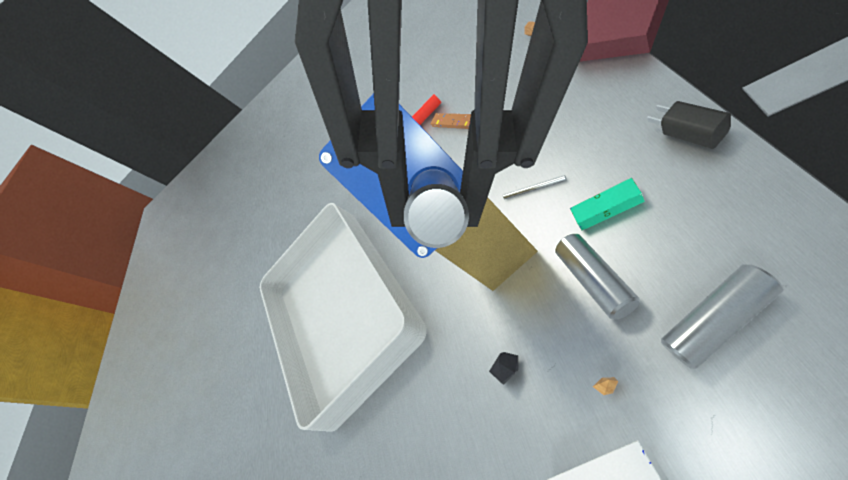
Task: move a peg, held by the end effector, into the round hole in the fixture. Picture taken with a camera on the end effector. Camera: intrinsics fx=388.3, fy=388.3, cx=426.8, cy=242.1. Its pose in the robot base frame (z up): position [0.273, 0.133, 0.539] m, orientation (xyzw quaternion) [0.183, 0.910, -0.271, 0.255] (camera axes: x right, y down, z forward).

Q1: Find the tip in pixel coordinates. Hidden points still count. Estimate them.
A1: (433, 192)
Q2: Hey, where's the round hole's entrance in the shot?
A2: (433, 192)
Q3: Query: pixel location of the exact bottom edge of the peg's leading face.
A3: (433, 211)
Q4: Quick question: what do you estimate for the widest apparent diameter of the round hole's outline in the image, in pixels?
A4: 46 px
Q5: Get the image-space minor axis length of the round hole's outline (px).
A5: 45 px
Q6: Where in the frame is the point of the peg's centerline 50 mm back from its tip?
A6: (435, 206)
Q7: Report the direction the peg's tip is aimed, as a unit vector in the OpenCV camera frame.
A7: [0.00, -0.25, 0.97]
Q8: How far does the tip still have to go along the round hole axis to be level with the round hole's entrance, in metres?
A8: Unclear from nearly end-on: roughly 0.0000 to 0.0180 m. A side view would help.
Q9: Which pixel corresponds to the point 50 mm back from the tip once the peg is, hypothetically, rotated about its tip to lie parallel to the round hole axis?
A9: (435, 206)
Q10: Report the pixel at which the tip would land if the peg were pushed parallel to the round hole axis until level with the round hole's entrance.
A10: (433, 191)
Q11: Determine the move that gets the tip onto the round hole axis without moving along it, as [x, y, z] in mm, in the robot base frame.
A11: [0.3, 0.3, -0.3]
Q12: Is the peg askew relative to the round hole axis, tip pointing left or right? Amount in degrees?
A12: 0.0 degrees
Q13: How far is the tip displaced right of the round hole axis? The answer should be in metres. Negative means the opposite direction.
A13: 0.0000
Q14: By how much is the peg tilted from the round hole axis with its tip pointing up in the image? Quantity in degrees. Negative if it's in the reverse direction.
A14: 0.0
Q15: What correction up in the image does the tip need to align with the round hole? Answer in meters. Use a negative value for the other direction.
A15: -0.0005
